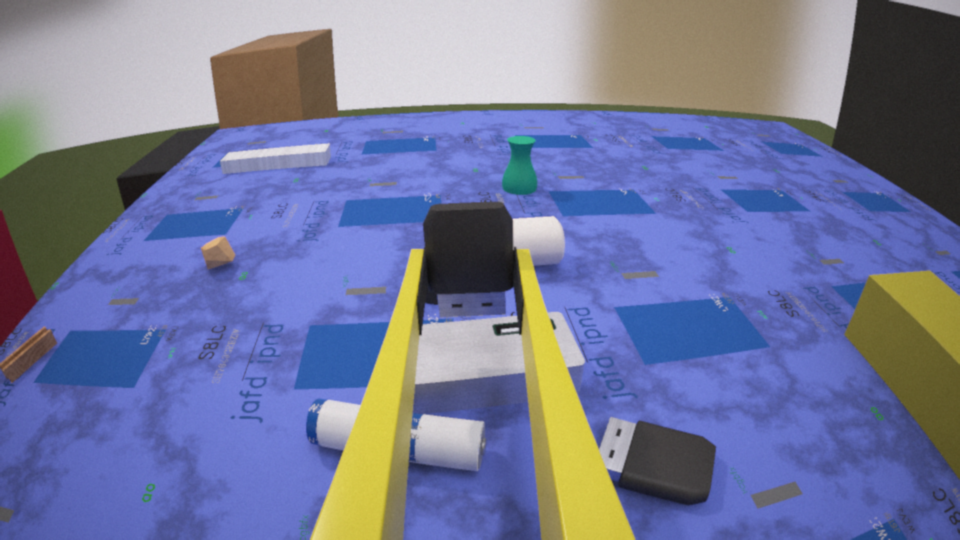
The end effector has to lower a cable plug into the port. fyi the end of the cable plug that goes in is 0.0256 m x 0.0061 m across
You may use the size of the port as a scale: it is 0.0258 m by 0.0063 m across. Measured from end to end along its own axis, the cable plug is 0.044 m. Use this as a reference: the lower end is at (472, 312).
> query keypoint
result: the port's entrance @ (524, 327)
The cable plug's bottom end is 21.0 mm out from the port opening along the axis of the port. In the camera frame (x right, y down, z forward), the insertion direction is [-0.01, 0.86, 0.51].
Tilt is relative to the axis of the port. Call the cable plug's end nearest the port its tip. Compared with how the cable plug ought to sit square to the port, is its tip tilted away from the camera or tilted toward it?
Toward it
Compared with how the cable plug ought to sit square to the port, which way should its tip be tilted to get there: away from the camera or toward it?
Away from the camera
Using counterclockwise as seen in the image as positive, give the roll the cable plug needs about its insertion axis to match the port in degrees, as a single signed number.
8
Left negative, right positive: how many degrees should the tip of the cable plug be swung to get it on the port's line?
-2°
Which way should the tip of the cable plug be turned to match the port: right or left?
Left
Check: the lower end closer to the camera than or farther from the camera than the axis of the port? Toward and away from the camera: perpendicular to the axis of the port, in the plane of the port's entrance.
closer
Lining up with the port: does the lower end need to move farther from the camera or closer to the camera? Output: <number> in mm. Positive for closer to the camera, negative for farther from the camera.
-18.7
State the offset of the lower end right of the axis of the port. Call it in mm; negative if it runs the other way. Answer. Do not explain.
-21.6
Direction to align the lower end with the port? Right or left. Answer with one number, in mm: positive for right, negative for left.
21.6
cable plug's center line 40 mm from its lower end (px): (467, 216)
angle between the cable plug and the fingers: 96 degrees
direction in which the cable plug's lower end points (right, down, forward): [0.03, 0.89, 0.46]
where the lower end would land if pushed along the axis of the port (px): (473, 353)
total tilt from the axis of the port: 4 degrees
